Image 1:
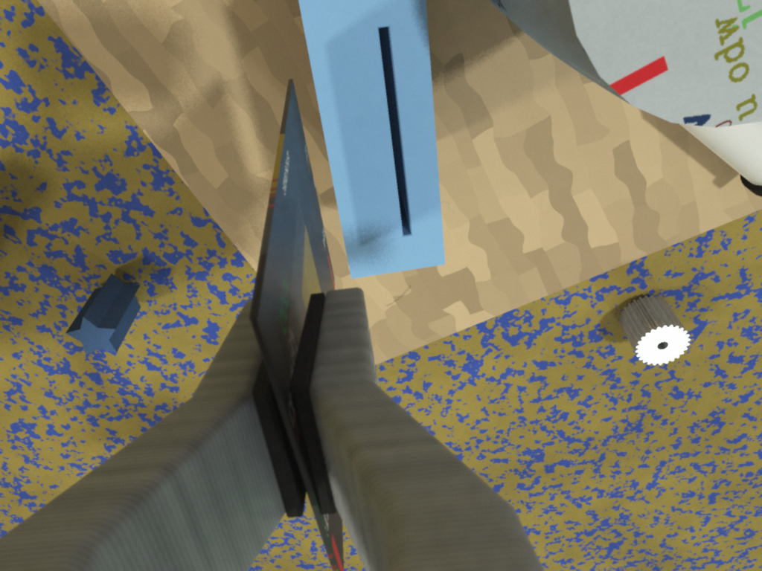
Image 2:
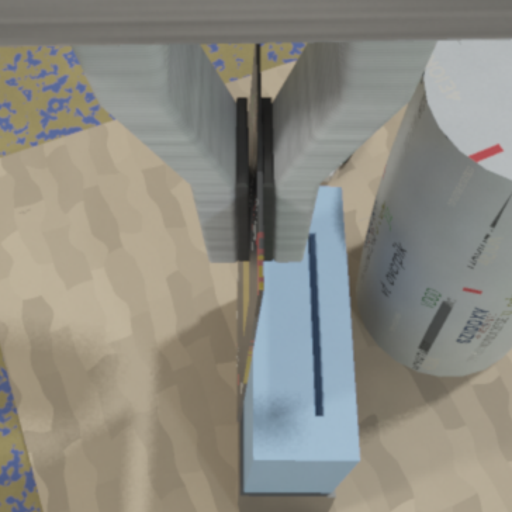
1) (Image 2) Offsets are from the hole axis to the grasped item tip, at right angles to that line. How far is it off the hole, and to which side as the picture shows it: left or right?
20.3 mm to the left
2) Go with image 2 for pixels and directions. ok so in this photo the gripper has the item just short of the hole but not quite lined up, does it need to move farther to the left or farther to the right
farther to the right
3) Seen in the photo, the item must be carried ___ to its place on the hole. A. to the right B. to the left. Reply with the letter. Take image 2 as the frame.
A
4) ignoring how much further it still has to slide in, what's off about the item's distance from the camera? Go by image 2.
it's too close
